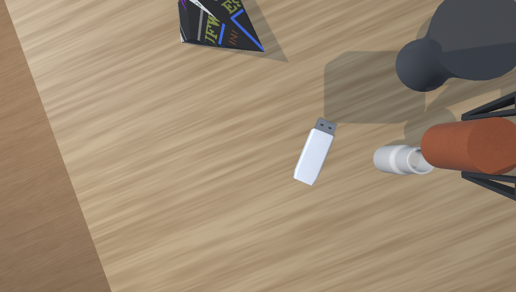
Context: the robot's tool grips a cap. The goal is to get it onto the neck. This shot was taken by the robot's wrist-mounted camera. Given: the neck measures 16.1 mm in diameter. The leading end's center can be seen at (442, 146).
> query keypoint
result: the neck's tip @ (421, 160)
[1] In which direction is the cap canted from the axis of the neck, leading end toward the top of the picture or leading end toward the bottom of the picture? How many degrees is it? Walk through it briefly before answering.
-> Leading end at (442, 146)
20 mm back along its center line: (483, 146)
If it were straight, that would be at (481, 144)
The difference has a component of 1.7 px toward the bottom of the picture
At about 2.44 px/mm, that's 1.7 / 2.44 = 0.7 mm
Its rear end leans asin(0.7 / 20) = 2° that way, so its leading end points toward the top of the picture
So: 2° up
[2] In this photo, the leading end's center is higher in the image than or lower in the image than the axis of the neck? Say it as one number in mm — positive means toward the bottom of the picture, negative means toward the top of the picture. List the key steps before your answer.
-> Leading end at (442, 146), neck at (421, 160)
Gap along the axis ≈ 17.7 mm
Pushed straight on, it lands at (418, 147)
Its miss has a component of 13.8 px toward the top of the picture
Scale that way ≈ 1.72 px/mm
Offset = 13.8 / 1.72 = 8.0 mm
So: -8.0
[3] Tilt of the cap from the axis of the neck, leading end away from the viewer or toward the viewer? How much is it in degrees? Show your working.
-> If it were straight, the cap would be seen about 37° from end-on
It's seen about 40° from end-on
Its rear end leans 40 - 37 = 3° away from the viewer, so its leading end points toward the viewer
So: 3° toward
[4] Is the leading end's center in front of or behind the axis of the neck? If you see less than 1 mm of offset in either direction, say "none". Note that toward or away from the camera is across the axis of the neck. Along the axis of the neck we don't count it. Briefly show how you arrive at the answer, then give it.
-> Leading end at (442, 146), neck at (421, 160)
Gap along the axis ≈ 17.7 mm
Pushed straight on, it lands at (418, 147)
Its miss has a component of 3.1 px toward the viewer
Scale that way ≈ 1.78 px/mm
Offset = 3.1 / 1.78 = 1.7 mm
So: in front
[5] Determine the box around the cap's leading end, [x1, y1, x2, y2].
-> [420, 123, 464, 168]
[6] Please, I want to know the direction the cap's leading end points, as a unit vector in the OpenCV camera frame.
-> [0.00, 0.00, 1.00]
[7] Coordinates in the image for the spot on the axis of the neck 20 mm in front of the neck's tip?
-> (450, 162)
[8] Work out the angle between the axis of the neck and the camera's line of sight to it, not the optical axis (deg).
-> 34
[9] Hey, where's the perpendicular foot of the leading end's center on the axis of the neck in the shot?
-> (446, 162)
